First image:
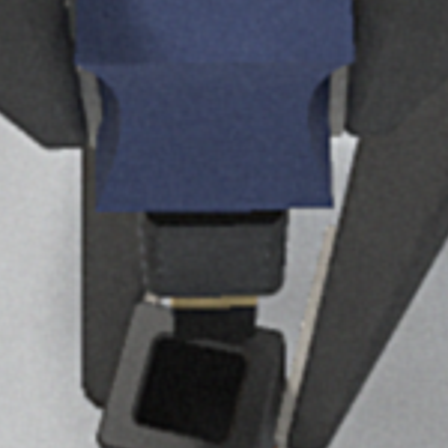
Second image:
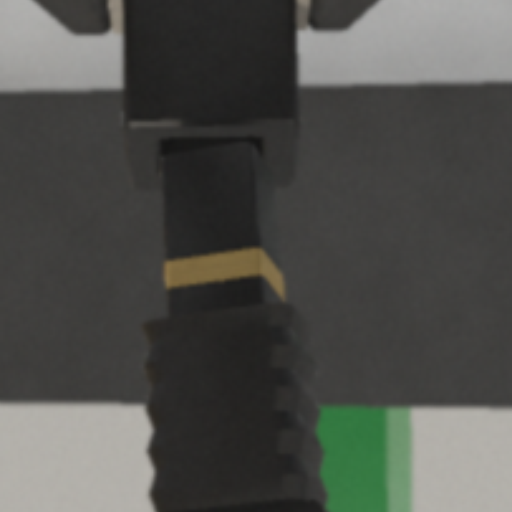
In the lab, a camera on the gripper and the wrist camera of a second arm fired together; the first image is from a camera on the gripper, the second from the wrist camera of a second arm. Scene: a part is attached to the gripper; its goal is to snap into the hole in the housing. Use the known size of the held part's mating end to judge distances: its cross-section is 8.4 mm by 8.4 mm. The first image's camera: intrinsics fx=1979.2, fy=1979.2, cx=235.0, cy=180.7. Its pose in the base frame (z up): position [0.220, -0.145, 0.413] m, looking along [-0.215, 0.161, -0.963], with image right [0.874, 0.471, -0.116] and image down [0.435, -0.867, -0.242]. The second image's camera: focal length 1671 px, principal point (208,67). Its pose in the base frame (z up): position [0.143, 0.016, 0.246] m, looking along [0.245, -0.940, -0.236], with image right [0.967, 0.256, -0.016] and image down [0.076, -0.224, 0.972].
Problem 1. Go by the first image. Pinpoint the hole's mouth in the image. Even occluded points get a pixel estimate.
(191,387)
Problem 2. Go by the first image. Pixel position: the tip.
(213,301)
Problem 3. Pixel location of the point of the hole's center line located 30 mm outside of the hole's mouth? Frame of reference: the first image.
(171,272)
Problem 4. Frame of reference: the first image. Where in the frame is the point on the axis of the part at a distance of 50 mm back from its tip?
(213,65)
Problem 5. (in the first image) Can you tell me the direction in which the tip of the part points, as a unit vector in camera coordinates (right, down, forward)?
[-0.01, 0.42, 0.91]
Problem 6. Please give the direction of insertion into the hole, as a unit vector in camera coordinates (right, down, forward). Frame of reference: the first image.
[0.04, 0.42, 0.90]
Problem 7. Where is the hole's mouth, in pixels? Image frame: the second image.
(211,158)
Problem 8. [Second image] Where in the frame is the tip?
(217,164)
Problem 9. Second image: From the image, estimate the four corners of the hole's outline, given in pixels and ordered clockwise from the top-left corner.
(158,139), (264,137), (261,177), (162,178)
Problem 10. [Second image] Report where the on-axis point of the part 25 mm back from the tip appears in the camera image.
(236,447)
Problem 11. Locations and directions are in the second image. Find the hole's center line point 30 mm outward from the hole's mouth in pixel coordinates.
(216,483)
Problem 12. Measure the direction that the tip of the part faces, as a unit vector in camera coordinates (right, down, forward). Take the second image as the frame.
[-0.06, -0.90, 0.43]
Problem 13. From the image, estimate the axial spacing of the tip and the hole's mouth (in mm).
4 mm
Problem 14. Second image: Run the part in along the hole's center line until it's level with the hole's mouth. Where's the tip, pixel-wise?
(216,124)
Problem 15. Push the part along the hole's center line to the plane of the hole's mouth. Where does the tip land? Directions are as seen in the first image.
(215,315)
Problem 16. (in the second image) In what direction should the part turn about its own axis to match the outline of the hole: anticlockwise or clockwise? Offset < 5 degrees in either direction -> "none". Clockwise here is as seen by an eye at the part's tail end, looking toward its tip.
Clockwise
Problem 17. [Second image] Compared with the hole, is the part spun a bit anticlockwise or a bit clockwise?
anticlockwise
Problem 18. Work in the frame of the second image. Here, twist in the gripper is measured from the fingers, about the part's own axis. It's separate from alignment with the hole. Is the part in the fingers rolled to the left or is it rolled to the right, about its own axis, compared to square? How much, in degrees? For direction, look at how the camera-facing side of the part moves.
Right, 1 degree
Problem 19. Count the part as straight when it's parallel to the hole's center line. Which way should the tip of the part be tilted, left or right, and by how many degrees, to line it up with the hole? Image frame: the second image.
Right, 3 degrees
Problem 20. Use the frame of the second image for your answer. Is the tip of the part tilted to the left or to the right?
The tip is tilted to the left.
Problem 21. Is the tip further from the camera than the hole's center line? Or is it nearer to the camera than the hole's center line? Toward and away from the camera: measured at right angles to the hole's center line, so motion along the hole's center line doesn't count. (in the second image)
Nearer
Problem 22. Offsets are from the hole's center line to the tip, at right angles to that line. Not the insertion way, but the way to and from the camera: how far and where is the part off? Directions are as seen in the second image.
8 mm too close to the camera
